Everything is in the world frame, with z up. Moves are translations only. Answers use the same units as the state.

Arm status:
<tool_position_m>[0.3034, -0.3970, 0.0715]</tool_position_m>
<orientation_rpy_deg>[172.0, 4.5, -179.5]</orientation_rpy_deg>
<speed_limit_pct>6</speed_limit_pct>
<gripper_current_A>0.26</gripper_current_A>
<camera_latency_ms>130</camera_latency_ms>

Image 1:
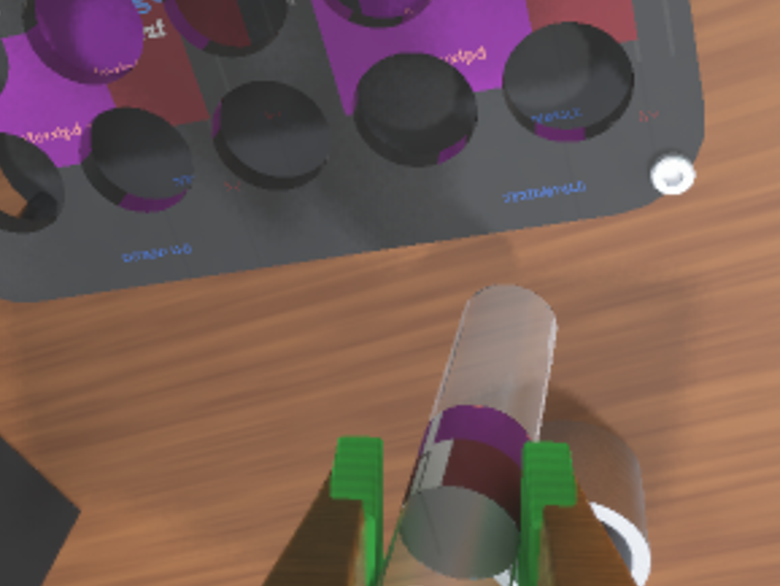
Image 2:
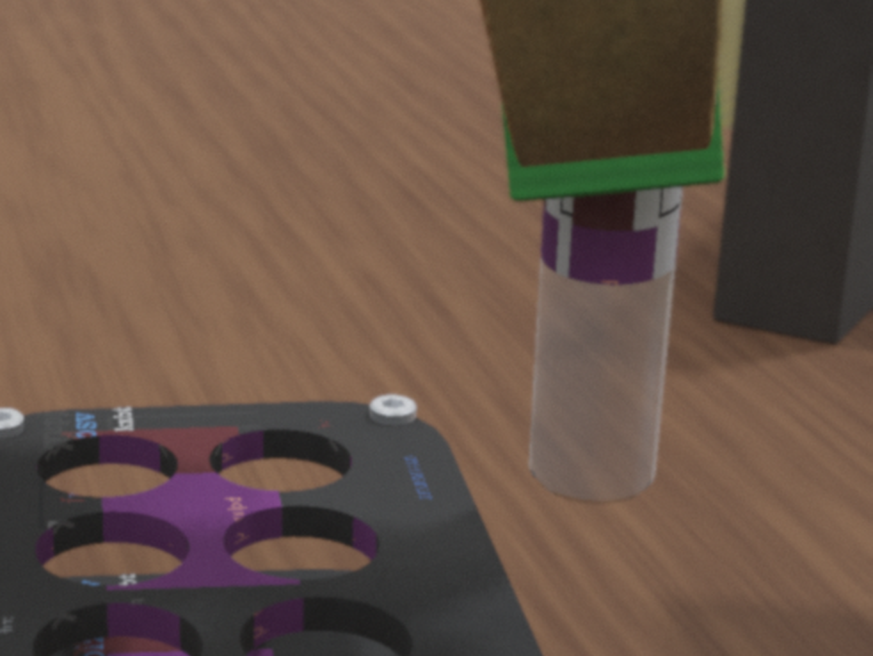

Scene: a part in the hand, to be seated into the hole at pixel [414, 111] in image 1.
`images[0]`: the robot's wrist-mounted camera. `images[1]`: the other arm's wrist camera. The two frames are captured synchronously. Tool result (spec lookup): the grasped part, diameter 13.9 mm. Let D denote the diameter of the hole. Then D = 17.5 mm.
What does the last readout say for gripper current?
0.26 A

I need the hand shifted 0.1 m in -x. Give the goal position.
[0.2034, -0.3970, 0.0715]

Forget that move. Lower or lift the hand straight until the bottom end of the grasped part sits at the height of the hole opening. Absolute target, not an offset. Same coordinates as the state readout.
[0.3034, -0.3970, 0.0677]
